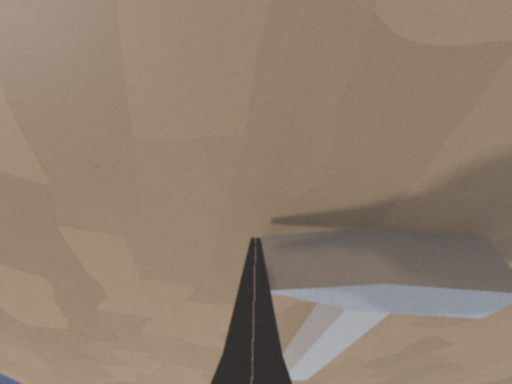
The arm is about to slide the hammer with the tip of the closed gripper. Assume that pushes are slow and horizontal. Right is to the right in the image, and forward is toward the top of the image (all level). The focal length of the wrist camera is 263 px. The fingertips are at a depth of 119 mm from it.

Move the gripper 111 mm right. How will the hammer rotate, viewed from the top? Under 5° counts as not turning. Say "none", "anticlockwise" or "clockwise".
none

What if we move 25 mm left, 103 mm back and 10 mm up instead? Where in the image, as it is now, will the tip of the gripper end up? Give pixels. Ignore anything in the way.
[220, 335]
